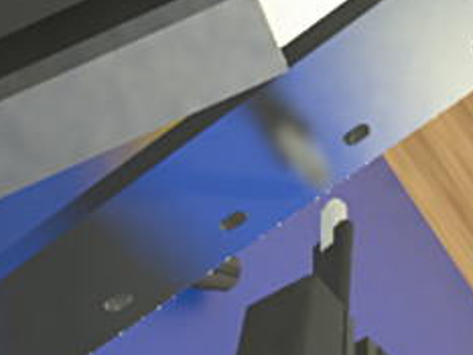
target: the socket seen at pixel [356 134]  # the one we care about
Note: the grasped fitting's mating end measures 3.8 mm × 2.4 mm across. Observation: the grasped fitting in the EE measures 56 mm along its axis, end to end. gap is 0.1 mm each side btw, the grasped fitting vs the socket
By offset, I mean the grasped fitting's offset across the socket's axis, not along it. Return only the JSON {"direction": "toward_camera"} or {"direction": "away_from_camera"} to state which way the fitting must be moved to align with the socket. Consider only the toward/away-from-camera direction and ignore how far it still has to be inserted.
{"direction": "toward_camera"}
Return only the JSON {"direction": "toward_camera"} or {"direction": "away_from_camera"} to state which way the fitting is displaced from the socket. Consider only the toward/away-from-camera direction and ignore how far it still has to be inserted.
{"direction": "away_from_camera"}
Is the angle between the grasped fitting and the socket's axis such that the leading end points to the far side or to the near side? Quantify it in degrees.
12° to the far side
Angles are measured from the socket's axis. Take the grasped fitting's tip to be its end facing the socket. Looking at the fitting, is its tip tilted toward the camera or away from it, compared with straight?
away
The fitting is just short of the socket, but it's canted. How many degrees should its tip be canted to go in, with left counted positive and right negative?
+13°
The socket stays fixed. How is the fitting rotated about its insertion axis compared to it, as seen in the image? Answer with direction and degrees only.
counterclockwise 17 degrees
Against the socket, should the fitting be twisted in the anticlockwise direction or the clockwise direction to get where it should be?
clockwise
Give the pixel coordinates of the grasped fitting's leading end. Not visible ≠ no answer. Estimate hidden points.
[333, 204]
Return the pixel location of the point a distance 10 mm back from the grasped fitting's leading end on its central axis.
[332, 251]
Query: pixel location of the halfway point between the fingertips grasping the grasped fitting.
[326, 343]
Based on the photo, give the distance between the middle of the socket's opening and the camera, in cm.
18.0 cm
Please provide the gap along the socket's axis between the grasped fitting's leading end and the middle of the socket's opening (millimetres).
2.2
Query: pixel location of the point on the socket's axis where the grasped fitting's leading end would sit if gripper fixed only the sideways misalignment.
[361, 145]
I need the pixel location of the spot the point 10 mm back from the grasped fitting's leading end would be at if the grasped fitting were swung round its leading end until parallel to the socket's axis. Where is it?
[354, 256]
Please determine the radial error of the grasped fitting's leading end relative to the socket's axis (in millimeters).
10.3
